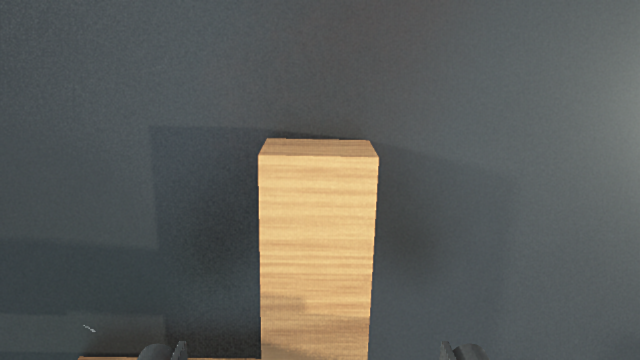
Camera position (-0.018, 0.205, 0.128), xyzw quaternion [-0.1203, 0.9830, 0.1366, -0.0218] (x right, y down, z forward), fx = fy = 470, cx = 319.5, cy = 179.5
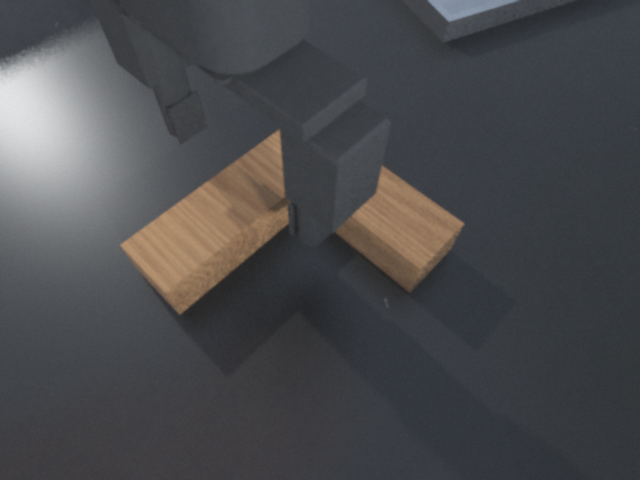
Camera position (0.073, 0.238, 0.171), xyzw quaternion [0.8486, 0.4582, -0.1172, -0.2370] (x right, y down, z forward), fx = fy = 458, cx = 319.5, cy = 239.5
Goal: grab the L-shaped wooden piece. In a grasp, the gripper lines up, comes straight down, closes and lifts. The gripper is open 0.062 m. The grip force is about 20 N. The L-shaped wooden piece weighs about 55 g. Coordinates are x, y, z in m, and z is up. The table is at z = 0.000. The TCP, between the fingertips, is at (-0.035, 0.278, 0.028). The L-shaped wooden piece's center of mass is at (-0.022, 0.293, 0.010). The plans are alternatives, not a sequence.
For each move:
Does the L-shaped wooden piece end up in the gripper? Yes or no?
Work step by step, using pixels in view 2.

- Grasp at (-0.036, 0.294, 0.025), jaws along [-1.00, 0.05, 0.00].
Open fingertips: (246, 116) and (319, 218)
Their height above the table: 0.025 m
Way in: clear.
Between the pads: nothing. They close 0.004 m short of it.
Answer: No

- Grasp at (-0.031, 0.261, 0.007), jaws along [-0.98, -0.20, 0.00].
Open fingertips: (175, 190) and (269, 280)
Their height above the table: 0.007 m
Way in: clear.
The fingers overlap it by 0.013 m from their tips.
Width at the pads: 0.027 m
Once gripped, the pads press on it head-on.
Weight: about 55 g
Center of mass: (296, 209), 0.034 m horizontally from the middle of where it's gripped
The pads can hold that.
Answer: Yes

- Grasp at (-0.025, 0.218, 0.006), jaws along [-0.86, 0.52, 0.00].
Open fingertips: (140, 229) and (112, 379)
Their height above the table: 0.006 m
Way in: clear.
The fingers overlap it by 0.014 m from their tips.
They meet a corner or a slope.
That's too steep for friction to hold.
Answer: No

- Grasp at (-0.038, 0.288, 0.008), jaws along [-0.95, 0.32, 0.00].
Open fingertips: (254, 141) and (283, 252)
Their height above the table: 0.008 m
Way in: clear.
The fingers overlap it by 0.013 m from their tips.
Width at the pads: 0.040 m
Once gripped, the pads press on it about 10° from head-on.
Weight: about 55 g
Center of mass: (296, 209), 0.019 m horizontally from the middle of where it's gripped
The pads can hold that.
Answer: Yes

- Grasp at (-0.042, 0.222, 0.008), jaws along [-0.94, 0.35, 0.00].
Open fingertips: (119, 195) and (121, 329)
Their height above the table: 0.008 m
Way in: clear.
The fingers overlap it by 0.012 m from their tips.
They only catch its edge, so the first finger pushes it aside.
Answer: No
